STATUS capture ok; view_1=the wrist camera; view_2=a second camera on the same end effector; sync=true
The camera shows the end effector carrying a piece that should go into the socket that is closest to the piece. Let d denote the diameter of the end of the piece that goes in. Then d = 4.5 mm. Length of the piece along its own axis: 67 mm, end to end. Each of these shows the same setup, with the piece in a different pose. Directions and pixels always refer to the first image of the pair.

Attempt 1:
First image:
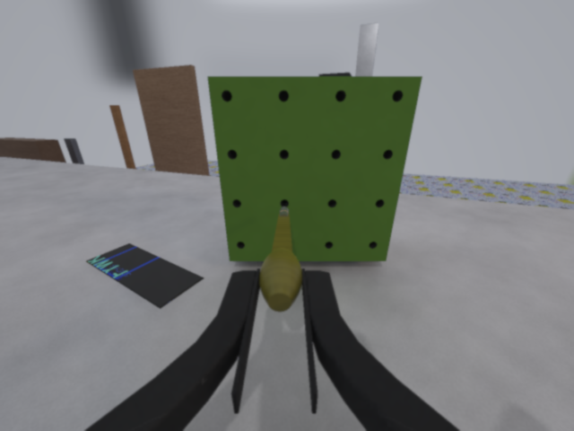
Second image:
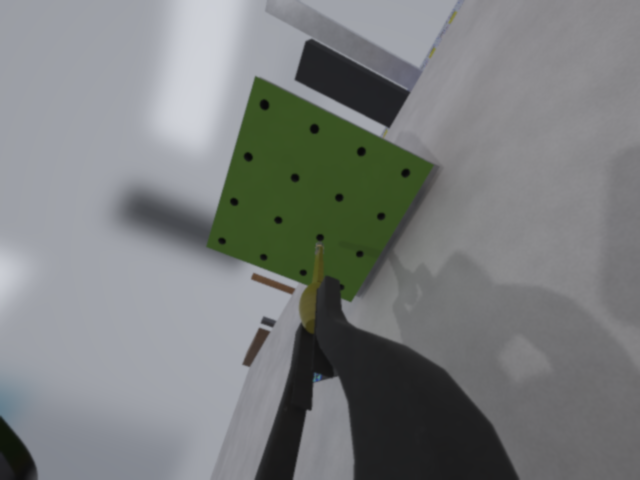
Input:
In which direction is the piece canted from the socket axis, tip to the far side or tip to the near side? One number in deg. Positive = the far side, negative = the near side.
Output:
0
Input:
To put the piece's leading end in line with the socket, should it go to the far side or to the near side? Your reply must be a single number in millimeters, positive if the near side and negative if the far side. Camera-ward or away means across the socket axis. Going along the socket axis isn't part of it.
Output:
0.0
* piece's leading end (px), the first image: [284, 210]
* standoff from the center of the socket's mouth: 10.9 mm

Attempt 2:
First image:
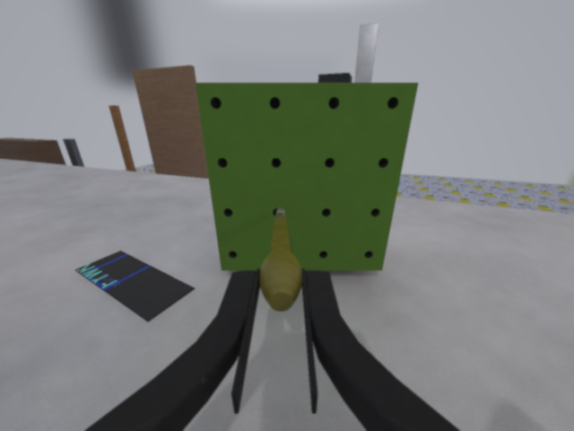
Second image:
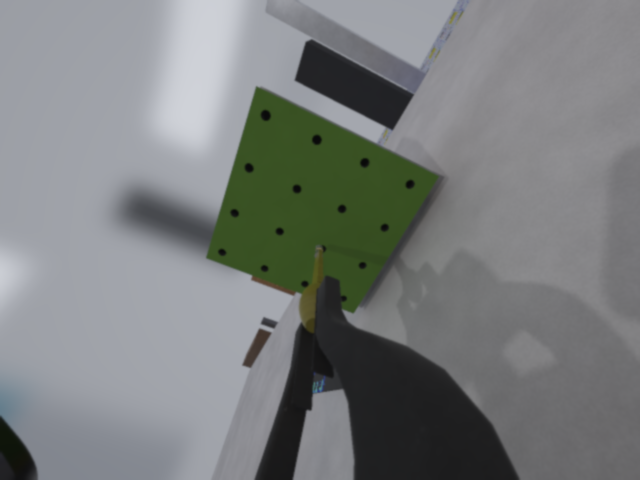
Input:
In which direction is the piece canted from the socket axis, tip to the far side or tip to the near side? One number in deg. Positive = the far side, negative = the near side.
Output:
1
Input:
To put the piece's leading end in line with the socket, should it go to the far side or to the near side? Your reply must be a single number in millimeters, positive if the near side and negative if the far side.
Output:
-3.0
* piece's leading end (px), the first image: [280, 211]
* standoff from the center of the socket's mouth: 5.2 mm
